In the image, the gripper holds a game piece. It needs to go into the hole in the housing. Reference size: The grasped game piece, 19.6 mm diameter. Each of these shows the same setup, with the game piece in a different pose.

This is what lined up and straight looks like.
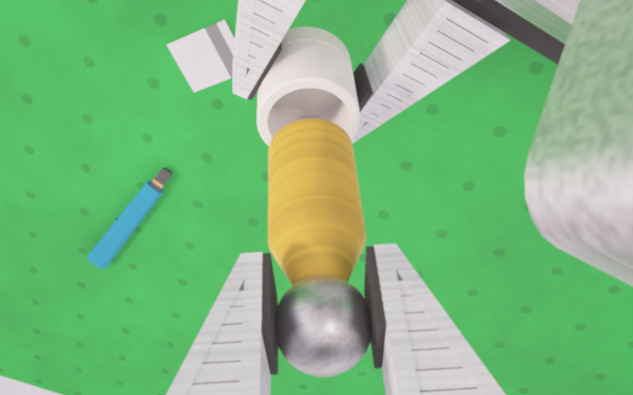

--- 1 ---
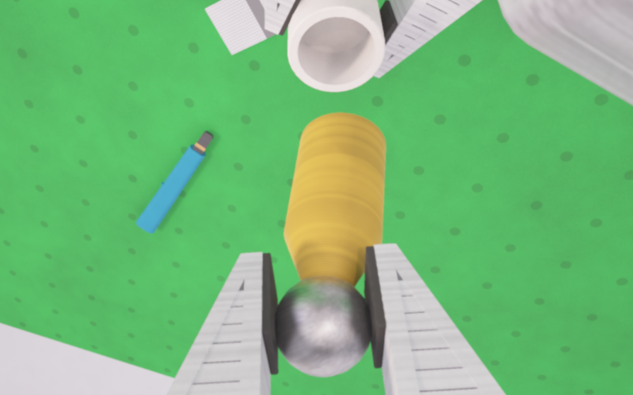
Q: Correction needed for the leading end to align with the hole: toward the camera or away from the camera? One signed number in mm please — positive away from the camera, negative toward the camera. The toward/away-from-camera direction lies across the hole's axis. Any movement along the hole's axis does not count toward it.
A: -4.8
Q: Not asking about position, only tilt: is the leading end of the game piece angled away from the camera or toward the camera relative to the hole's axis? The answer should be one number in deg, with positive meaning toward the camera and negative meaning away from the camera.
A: +2

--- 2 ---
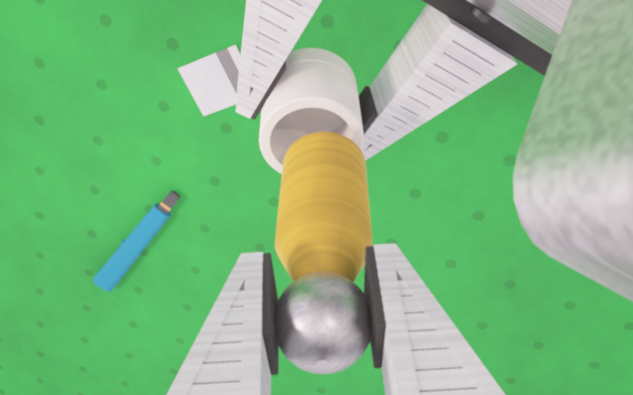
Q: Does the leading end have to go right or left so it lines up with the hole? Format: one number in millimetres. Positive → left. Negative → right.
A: +2.8
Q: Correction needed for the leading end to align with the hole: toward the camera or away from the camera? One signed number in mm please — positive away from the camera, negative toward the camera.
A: -2.5
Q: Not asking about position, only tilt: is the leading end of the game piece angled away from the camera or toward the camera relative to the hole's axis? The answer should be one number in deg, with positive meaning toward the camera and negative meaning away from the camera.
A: -4

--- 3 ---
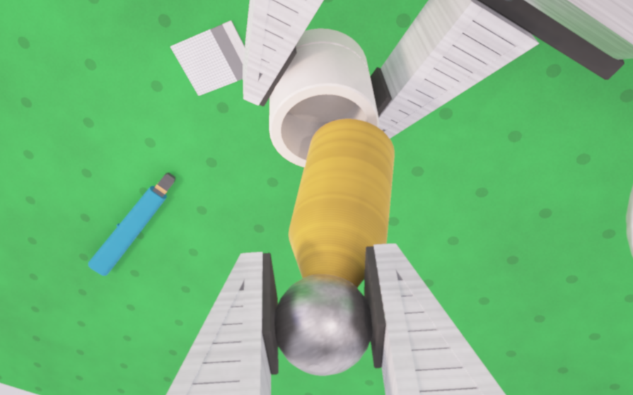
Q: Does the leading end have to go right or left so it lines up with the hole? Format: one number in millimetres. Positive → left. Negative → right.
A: +5.7
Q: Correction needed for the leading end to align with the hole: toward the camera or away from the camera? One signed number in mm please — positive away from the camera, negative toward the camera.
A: -4.5

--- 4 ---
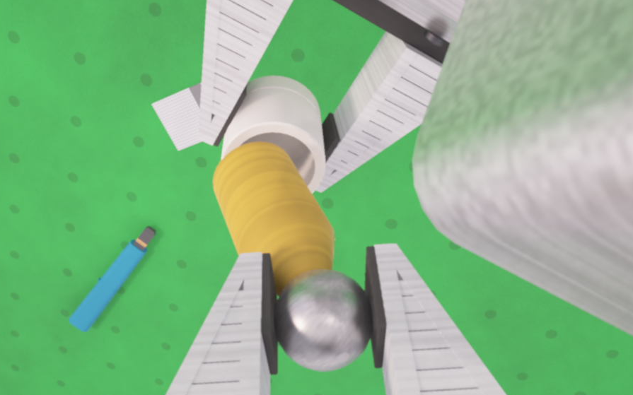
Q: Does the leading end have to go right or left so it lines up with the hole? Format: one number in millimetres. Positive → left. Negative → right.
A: -4.7
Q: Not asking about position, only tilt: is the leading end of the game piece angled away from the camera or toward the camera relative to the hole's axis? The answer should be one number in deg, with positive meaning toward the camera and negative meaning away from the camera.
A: -3

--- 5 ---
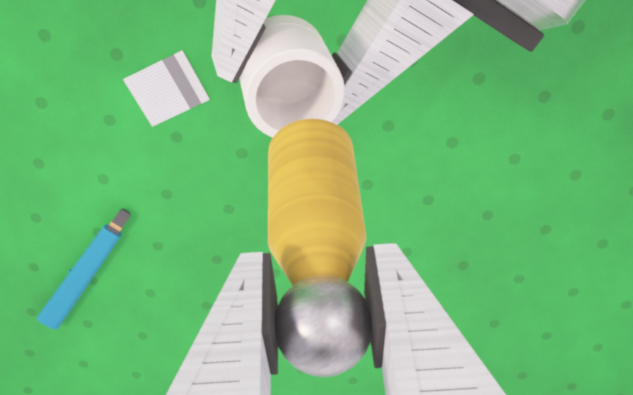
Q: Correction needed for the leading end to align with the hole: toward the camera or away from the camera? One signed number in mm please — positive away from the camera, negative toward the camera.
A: -4.7
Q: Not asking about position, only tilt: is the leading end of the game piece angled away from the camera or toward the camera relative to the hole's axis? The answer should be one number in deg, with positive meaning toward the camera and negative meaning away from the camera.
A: +6
